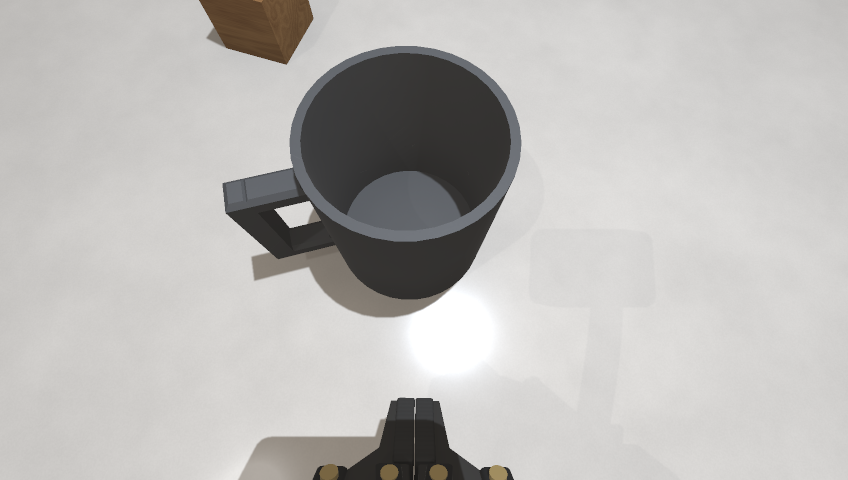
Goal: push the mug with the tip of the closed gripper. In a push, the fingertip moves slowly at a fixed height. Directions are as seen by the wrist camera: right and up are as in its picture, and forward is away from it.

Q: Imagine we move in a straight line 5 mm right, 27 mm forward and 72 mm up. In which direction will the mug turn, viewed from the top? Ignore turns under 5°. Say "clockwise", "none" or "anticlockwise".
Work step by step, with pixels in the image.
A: The push goes from [414, 418] to [429, 207].
In the image, it goes mostly up.
The center of mass is at [395, 203]. Projected to the push's height, it's at [393, 184].
The push's line passes right of the center of mass.
Pushing up, right of the center of mass, turns it counterclockwise.
Answer: anticlockwise
